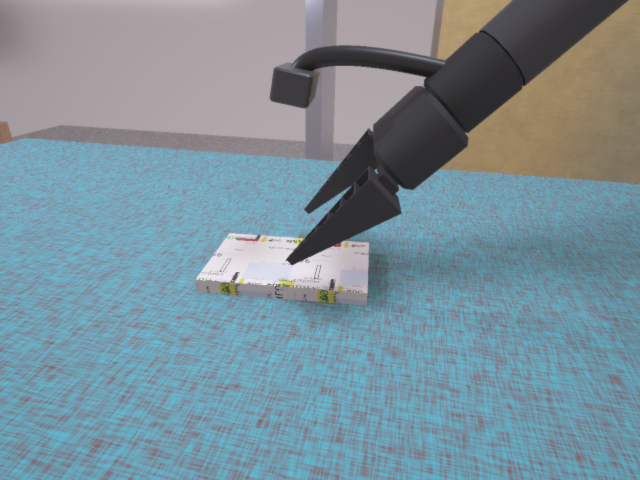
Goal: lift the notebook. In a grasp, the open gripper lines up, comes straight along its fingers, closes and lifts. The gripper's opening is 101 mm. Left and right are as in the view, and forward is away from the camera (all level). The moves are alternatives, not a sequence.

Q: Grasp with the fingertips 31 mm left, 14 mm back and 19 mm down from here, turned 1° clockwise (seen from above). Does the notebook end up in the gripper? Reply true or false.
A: true

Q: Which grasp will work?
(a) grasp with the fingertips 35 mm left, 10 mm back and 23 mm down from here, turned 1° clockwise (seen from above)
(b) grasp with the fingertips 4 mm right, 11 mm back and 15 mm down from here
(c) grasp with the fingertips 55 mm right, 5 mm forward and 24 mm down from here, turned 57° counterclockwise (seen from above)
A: (a)

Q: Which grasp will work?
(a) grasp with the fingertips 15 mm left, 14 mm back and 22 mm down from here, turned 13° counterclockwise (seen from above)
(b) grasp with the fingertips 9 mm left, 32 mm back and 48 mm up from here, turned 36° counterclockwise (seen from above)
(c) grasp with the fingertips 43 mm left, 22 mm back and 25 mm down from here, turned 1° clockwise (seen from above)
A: (a)

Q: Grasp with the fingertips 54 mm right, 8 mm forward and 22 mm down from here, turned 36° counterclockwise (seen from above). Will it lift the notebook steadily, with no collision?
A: No

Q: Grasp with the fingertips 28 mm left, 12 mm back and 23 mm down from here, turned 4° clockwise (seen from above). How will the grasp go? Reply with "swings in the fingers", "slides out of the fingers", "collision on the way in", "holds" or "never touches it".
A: holds
